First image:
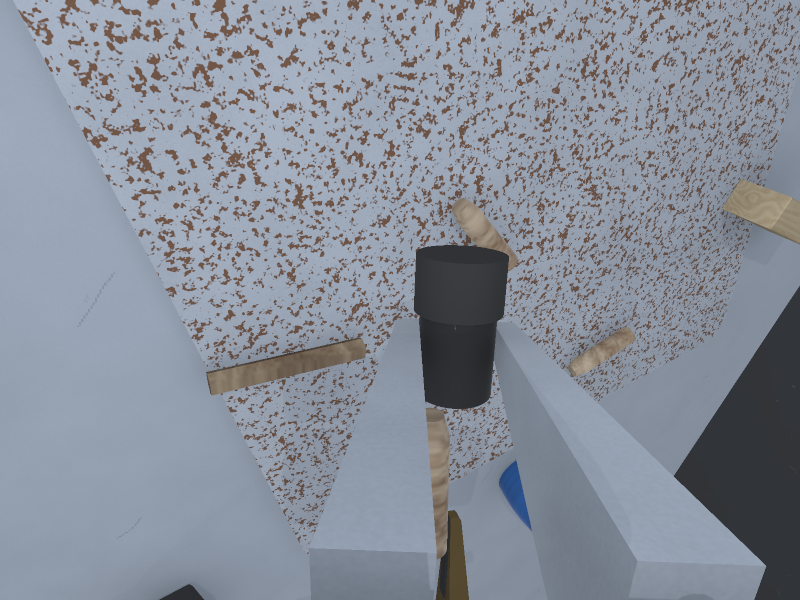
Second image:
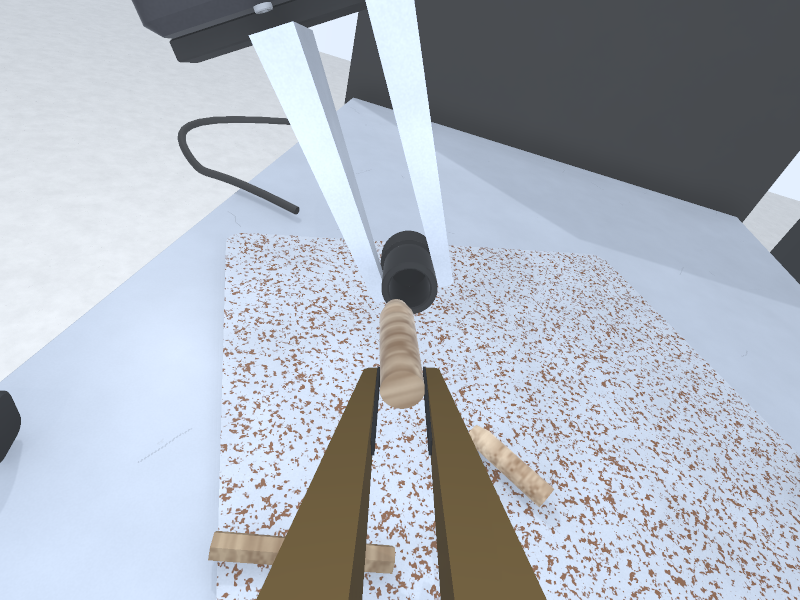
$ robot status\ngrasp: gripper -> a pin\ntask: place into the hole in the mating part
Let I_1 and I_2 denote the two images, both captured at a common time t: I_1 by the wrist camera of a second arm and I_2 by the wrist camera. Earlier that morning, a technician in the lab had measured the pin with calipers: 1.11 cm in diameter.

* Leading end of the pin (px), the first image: (430, 414)
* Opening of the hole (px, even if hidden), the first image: (453, 392)
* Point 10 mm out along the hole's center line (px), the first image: (450, 425)
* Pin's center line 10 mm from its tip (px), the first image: (430, 445)
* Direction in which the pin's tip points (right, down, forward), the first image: [-0.01, -0.95, -0.33]
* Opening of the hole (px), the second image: (409, 289)
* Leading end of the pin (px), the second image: (396, 309)
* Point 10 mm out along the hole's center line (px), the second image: (409, 300)
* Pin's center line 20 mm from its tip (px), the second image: (398, 338)
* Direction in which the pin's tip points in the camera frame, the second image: [-0.05, -0.43, 0.90]
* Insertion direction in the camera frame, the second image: [0.00, -0.40, 0.91]
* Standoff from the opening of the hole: 8.4 mm
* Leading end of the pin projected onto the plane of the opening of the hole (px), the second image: (396, 299)
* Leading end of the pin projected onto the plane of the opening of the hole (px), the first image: (432, 386)
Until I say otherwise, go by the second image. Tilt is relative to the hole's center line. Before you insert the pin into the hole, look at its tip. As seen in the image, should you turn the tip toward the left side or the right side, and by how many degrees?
The right side, 3 degrees
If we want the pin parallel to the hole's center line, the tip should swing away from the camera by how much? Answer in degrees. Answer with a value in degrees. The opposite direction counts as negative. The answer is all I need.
2
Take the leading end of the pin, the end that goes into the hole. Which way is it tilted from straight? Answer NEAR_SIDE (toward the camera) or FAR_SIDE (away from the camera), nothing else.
NEAR_SIDE
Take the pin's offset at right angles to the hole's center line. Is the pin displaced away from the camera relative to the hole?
Yes
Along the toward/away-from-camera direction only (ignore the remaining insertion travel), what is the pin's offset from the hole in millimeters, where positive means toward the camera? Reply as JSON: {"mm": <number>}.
{"mm": -4.0}
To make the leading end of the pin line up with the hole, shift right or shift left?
Right
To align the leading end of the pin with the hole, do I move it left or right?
Right
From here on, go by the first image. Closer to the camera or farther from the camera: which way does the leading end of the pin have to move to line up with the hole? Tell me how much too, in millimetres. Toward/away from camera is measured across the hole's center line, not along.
2.2 mm closer
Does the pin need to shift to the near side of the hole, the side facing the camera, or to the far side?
near
